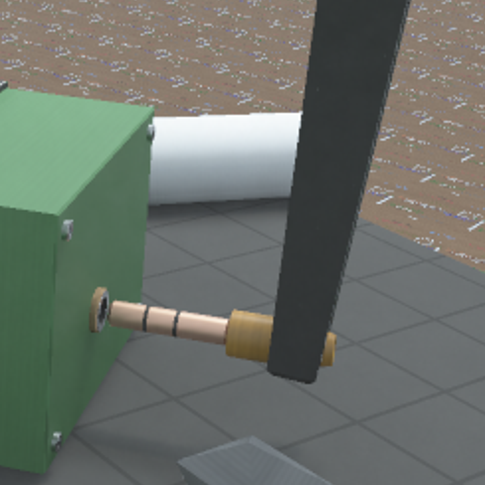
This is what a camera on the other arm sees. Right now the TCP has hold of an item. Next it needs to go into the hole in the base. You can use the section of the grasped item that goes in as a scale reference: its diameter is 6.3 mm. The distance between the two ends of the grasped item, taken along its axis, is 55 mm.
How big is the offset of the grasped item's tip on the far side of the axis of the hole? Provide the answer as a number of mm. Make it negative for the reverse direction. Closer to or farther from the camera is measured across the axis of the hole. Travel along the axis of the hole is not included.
-0.3
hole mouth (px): (102, 310)
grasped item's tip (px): (109, 312)
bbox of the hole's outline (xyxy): [98, 296, 106, 325]
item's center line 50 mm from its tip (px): (314, 347)
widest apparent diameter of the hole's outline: 29 px
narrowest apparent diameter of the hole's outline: 6 px
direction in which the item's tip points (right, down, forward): [-0.96, -0.13, 0.26]
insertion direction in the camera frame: [-0.96, -0.14, 0.25]
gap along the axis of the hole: 1.8 mm
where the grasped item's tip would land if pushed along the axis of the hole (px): (102, 311)
